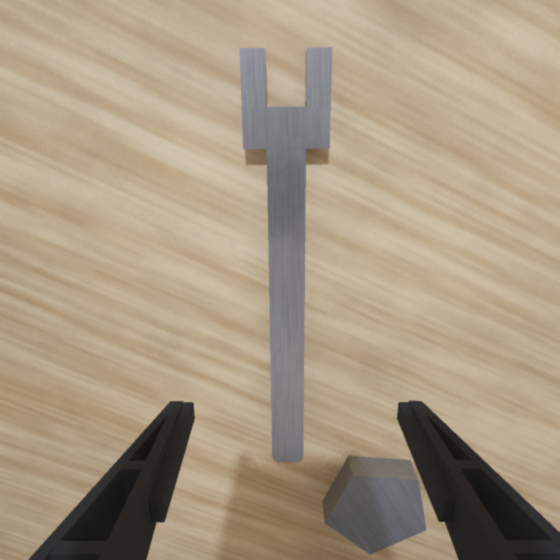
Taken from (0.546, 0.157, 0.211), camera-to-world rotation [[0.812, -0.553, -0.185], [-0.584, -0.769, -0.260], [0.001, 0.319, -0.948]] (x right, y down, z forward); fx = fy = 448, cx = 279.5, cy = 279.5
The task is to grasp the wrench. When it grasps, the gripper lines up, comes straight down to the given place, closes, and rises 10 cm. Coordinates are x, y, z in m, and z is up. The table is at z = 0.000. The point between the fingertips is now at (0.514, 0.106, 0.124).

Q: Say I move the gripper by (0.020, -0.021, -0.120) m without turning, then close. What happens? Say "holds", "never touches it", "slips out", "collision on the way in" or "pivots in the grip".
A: collision on the way in
